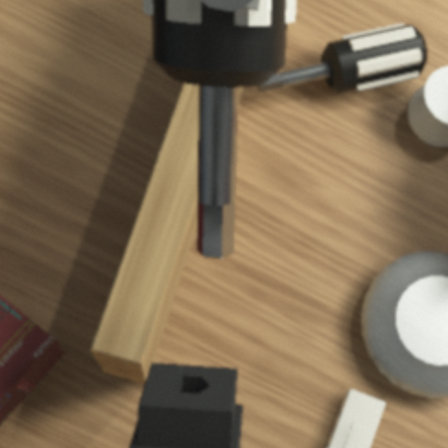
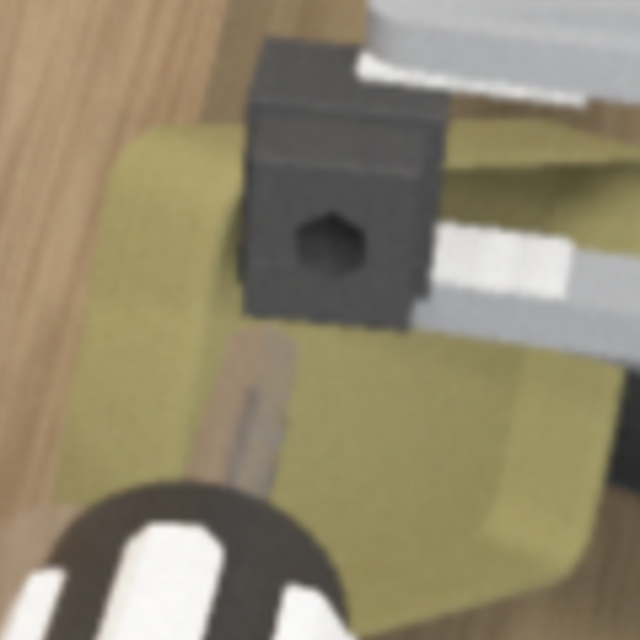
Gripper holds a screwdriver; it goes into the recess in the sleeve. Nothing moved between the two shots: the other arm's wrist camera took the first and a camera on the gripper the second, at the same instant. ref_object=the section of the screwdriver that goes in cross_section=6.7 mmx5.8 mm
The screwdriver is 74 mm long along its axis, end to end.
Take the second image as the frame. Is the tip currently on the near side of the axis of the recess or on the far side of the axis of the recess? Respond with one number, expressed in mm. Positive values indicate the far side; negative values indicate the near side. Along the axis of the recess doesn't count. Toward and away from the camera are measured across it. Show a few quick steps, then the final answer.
The second image: tip at [263, 354], recess at [330, 247]
The first image: tip at [215, 253], recess at [190, 384]
Let g be the gap along the axis, d the offset away from the second image's camera, and s the offset to the right in the second image
s ≈ -3.8 mm
In the second image it looks 9.6 mm out along the axis: 0.47 g + 0.88 d + 0.01 s = 9.6
In the first image it looks 23.3 mm out along the axis: 0.87 g + 0.11 d - 0.49 s = 23.3
Solving: g = 24.9 mm, d = -2.4 mm
Answer: -2.4
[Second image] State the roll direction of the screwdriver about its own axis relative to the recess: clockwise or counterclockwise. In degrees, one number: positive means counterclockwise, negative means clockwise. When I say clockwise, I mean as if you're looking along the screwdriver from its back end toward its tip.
-5
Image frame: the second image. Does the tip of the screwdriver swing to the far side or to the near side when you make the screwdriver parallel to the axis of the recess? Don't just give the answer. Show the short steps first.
Tip at [263, 354]
30 mm back along its center line: [203, 577]
If it were straight, that would be at [213, 566]
The difference has a component of 12.3 px to the far side
At about 11.74 px/mm, that's 12.3 / 11.74 = 1.0 mm
Its back end leans asin(1.0 / 30) = 2° that way, so its tip points to the near side
Answer: far side
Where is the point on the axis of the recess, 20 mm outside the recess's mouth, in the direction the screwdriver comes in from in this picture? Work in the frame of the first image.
[194, 286]
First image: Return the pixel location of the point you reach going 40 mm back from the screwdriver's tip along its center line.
[220, 22]
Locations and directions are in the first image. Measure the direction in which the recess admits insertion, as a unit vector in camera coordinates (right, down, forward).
[-0.10, 0.92, 0.38]
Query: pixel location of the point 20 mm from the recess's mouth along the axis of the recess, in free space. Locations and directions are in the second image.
[308, 358]
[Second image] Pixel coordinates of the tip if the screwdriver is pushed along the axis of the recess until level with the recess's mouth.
[295, 213]
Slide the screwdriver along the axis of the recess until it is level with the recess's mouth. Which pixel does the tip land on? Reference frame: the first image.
[208, 376]
